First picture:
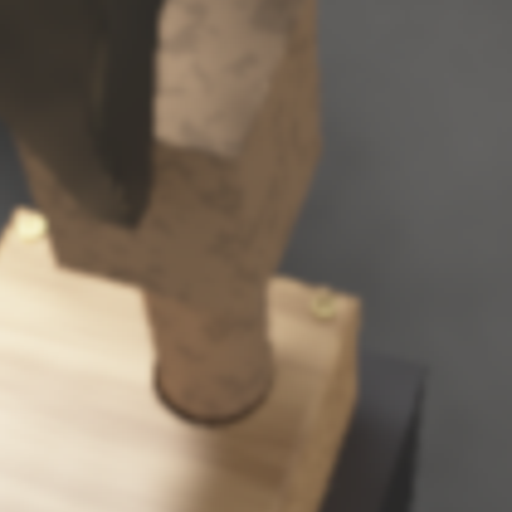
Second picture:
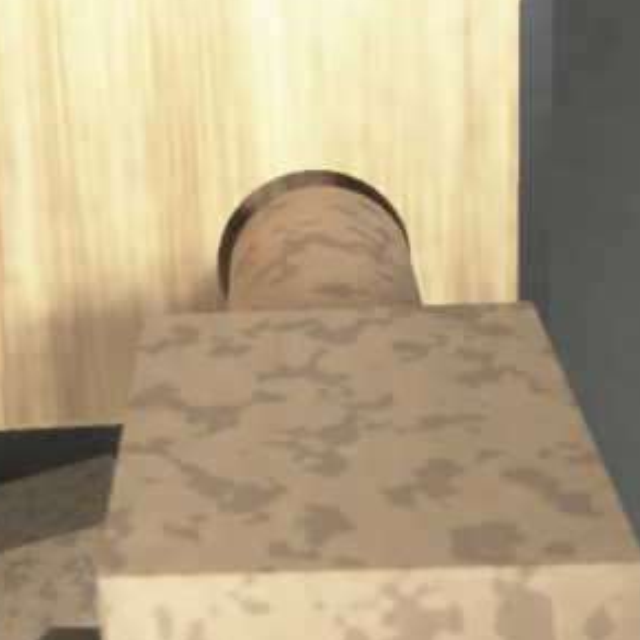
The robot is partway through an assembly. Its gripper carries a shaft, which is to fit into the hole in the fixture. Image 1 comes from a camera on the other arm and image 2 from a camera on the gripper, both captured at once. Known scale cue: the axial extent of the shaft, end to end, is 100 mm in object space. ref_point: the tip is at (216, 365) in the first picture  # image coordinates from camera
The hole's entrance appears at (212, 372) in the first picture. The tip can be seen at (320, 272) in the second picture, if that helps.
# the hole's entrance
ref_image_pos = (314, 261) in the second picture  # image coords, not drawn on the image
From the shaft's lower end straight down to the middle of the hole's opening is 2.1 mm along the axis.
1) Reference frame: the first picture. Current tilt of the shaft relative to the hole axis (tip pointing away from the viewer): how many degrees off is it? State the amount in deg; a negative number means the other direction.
+2
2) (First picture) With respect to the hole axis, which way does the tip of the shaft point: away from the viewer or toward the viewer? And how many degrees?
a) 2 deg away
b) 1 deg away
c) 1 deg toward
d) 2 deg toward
a
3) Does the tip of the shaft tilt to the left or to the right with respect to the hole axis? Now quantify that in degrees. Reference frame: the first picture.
Right, 1 deg
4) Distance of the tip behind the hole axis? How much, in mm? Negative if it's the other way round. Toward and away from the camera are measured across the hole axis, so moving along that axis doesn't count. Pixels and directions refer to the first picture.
+0.3
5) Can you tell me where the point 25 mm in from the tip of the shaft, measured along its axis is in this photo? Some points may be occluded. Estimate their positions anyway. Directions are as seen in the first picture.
(205, 301)
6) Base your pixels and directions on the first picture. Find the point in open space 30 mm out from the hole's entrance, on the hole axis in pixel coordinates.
(202, 290)
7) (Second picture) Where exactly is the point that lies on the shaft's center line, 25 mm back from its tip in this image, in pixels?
(328, 351)
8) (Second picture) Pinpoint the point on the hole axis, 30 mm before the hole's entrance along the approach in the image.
(333, 358)
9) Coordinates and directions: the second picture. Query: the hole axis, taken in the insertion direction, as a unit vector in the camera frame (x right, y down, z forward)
[0.01, -0.31, 0.95]
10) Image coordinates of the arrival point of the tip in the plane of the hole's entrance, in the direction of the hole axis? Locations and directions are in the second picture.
(319, 266)
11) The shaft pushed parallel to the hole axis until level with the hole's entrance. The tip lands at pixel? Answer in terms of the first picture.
(216, 371)
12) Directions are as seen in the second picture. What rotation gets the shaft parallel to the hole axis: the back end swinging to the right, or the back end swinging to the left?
Right
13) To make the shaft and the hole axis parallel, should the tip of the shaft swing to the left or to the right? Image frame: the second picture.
Left
